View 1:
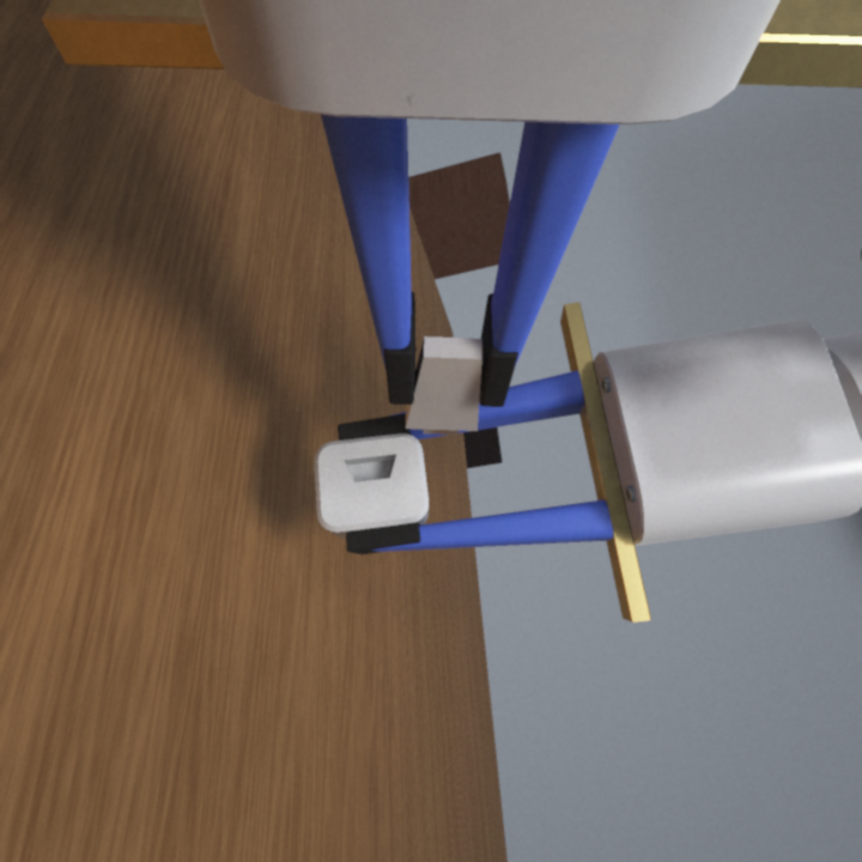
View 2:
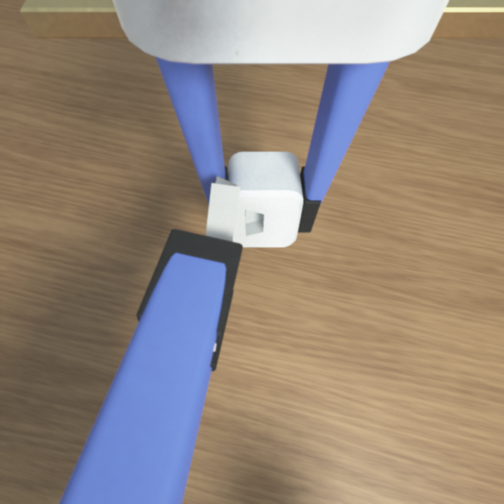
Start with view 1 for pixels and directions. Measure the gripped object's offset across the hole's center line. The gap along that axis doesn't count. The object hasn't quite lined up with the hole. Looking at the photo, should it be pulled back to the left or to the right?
It should be pulled back to the left.
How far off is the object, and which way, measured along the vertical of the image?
13 mm toward the top
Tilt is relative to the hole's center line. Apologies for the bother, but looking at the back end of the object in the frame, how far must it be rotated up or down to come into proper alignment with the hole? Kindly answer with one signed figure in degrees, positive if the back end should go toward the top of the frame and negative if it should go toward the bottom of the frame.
-2.8°
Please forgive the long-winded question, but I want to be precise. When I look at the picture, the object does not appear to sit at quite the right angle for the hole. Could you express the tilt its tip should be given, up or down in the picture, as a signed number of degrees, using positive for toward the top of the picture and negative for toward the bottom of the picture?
+2.8°
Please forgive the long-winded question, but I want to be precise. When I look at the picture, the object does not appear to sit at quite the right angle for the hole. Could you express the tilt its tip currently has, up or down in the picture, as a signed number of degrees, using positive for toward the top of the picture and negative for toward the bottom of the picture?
-2.8°
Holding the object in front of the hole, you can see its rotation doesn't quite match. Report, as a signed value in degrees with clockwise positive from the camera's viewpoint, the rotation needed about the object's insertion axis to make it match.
-8.1 degrees
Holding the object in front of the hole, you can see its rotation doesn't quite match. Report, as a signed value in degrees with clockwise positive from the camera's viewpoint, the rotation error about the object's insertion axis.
+8.1 degrees
